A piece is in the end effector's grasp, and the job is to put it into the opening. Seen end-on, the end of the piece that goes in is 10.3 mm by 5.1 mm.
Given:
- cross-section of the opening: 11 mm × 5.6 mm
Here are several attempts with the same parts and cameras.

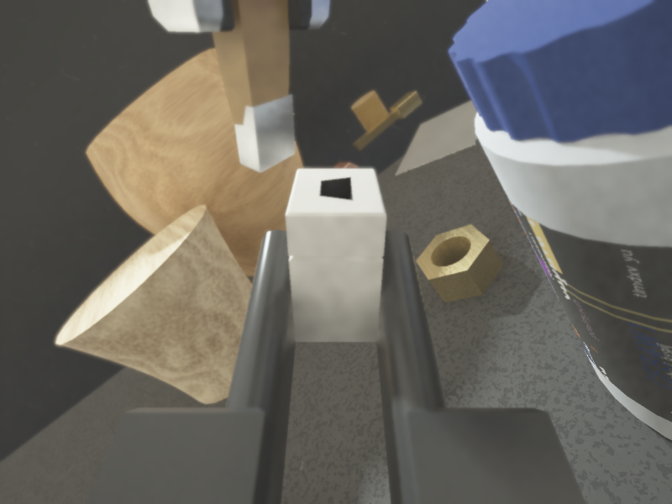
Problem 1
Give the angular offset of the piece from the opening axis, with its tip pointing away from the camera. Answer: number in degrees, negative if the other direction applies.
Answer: 2
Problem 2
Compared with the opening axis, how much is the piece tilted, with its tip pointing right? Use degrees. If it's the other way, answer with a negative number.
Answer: 0
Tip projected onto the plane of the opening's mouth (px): (268,190)

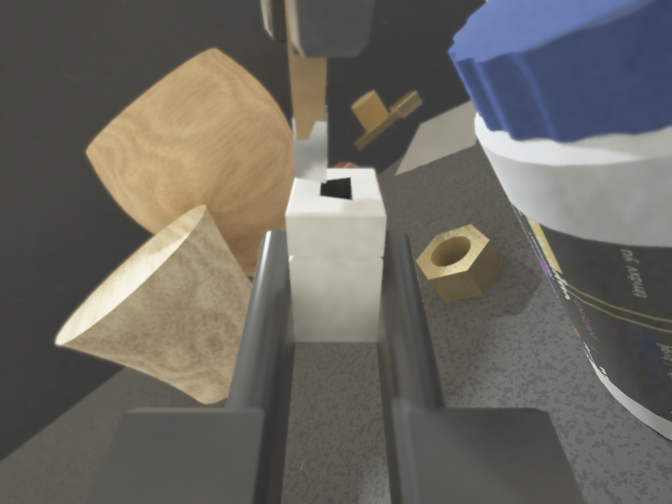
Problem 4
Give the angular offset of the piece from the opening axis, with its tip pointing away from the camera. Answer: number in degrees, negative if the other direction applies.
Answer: 3
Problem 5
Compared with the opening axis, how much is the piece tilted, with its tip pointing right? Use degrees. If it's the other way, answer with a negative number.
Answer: -1
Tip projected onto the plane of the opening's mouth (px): (312,188)

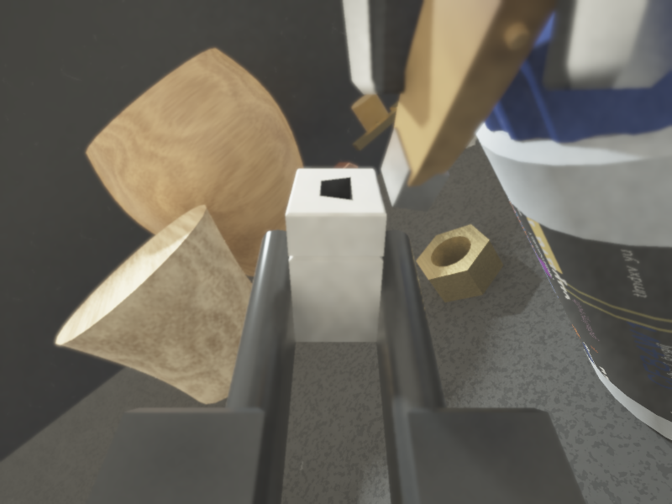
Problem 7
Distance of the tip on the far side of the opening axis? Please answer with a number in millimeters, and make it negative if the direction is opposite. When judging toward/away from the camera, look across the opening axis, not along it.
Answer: -5.7
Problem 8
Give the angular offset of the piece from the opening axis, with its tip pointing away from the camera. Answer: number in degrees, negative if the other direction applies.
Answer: 34
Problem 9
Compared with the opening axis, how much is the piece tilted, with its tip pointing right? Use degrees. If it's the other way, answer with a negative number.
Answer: -8
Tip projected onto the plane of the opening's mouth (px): (400,203)

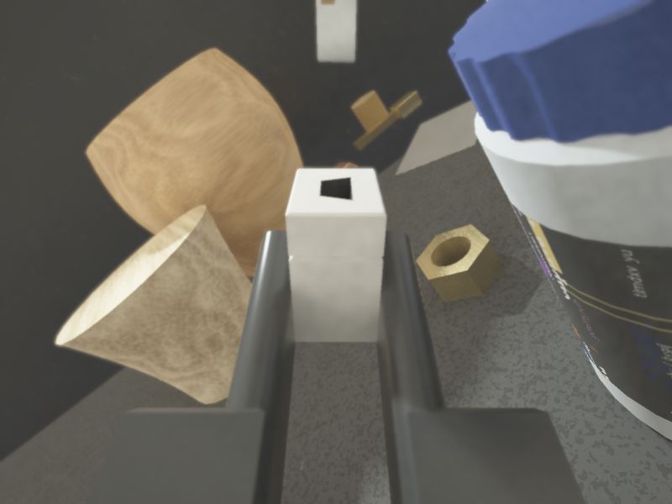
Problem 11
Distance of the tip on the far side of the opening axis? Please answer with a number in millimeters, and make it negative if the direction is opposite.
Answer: 0.0
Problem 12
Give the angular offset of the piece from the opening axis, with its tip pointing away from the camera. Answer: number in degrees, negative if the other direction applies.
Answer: 0
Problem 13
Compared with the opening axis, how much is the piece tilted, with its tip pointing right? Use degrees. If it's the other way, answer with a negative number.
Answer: 0
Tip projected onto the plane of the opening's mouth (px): (335,187)

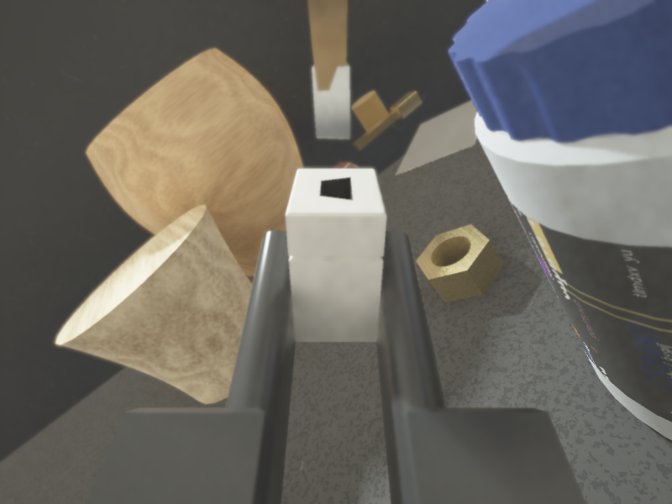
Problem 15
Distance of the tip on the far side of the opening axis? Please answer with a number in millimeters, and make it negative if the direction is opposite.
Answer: -1.4
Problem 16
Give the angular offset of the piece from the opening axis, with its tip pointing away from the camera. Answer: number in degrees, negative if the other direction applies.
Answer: -2
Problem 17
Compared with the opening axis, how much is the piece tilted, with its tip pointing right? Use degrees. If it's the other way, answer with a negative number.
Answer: 2
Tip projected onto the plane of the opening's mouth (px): (333,190)

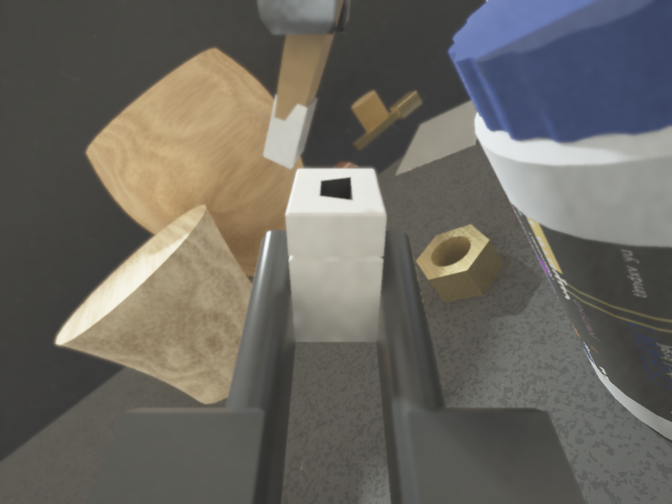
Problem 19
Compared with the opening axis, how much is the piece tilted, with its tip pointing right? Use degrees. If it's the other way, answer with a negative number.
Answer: -17
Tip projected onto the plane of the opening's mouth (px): (285,188)

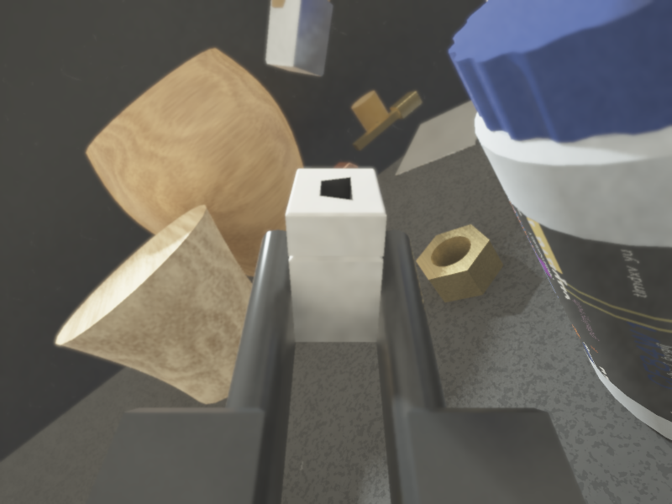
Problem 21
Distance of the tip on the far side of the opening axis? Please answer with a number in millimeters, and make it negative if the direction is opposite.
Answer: -1.8
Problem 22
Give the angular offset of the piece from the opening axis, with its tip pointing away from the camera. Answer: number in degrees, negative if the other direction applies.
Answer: -10
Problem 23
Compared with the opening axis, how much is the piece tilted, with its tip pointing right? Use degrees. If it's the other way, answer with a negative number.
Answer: -10
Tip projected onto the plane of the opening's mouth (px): (300,192)

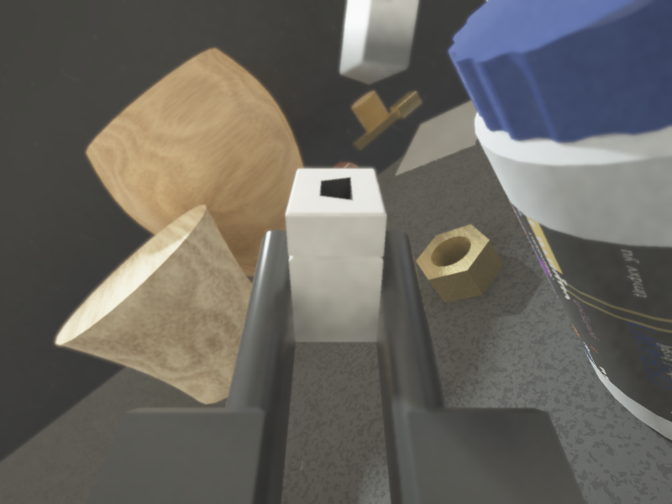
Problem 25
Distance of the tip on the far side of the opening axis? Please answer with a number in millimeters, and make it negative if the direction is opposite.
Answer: -10.4
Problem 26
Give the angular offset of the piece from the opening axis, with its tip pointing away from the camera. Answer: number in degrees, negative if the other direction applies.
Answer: -20
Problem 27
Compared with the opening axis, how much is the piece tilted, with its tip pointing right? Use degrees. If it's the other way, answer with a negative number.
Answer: -7
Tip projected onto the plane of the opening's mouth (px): (362,214)
